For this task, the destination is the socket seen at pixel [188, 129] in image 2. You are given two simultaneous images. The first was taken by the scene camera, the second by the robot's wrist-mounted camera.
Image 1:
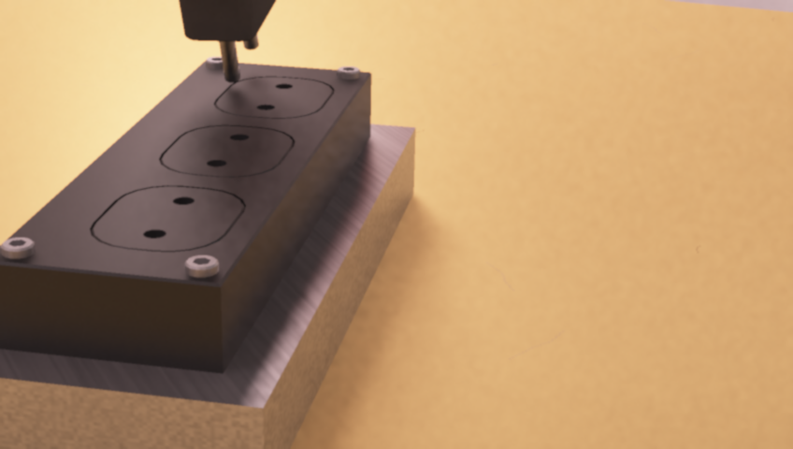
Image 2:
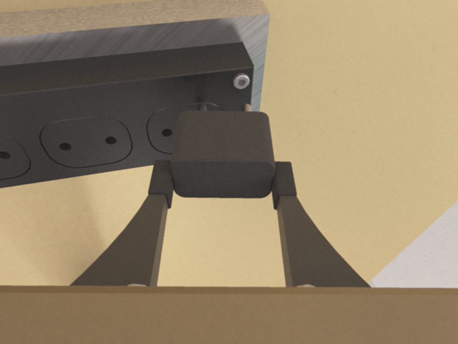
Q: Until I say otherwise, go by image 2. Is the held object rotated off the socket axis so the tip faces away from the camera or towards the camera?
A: away

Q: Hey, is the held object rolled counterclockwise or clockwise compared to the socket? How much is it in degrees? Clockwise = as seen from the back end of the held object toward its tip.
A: clockwise, 0.6°

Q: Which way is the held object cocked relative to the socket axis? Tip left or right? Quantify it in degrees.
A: right, 11.7°

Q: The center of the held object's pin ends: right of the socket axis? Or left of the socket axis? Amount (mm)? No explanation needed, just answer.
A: right, 17.7 mm

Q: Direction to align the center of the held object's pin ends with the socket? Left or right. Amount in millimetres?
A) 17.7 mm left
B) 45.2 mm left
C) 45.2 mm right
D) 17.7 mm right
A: A

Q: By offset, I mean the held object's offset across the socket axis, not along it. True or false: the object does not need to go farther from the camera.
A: False

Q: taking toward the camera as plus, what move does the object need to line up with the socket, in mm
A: -10.9 mm
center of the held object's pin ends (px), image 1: (242, 63)
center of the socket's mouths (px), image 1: (275, 96)
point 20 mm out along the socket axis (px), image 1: (274, 24)
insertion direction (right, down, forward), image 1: [-0.02, 0.92, 0.39]
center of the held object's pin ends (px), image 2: (223, 107)
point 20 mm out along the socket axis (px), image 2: (194, 162)
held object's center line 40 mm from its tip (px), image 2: (222, 177)
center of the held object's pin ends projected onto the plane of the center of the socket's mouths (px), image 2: (221, 101)
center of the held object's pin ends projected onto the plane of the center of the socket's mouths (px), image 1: (242, 76)
